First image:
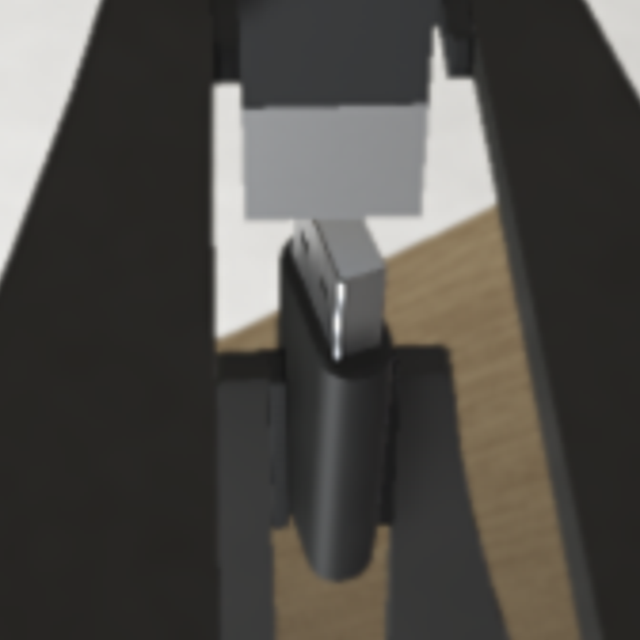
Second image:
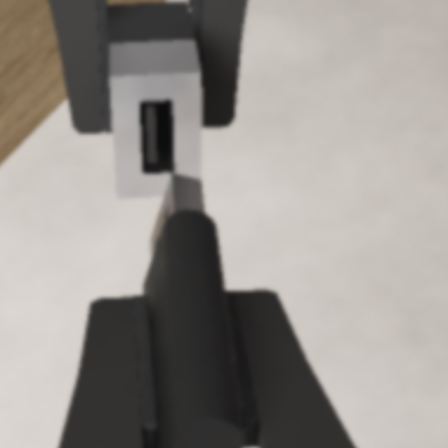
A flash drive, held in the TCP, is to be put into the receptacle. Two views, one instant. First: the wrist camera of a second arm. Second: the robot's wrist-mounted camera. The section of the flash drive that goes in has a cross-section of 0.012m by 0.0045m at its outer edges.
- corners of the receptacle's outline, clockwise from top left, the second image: [138, 100], [173, 99], [175, 173], [141, 174]

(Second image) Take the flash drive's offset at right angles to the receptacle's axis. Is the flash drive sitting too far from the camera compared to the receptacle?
Yes

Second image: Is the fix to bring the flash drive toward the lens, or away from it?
Toward the lens, 3 mm.
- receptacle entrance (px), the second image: [157, 137]
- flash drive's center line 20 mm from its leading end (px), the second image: [182, 294]

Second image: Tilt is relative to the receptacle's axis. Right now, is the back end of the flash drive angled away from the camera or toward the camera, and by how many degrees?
Away from the camera, 2.0 degrees

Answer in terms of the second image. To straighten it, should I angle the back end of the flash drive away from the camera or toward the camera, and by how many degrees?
Toward the camera, 2.0 degrees

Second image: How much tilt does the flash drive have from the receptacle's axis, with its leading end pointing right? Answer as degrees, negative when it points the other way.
+0.9

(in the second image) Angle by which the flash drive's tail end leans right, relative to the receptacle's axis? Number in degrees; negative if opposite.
-0.9
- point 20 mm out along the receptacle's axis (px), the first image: [322, 263]
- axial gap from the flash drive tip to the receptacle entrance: 18 mm
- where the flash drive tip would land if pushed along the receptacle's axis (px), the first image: [343, 86]
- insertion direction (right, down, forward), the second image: [-0.02, -0.51, 0.86]
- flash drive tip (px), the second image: [175, 210]
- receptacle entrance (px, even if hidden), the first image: [324, 113]
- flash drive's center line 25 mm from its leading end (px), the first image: [331, 374]
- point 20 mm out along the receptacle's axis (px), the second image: [163, 202]

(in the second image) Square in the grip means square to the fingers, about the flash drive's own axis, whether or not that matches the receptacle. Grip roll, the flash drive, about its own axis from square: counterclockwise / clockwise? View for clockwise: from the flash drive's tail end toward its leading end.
clockwise
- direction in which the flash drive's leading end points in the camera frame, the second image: [-0.01, -0.54, 0.84]
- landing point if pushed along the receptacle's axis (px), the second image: [168, 153]

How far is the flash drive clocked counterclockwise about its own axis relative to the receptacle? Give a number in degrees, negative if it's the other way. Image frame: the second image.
-16.9

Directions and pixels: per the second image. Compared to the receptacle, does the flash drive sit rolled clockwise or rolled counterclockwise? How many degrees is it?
clockwise, 16.9°

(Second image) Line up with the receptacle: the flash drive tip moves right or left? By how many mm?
left, 2 mm

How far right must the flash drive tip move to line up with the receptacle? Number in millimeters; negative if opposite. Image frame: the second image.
-2
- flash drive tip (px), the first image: [339, 220]

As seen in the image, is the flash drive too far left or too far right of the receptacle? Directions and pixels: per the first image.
Too far right

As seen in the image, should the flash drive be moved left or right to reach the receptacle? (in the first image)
Left
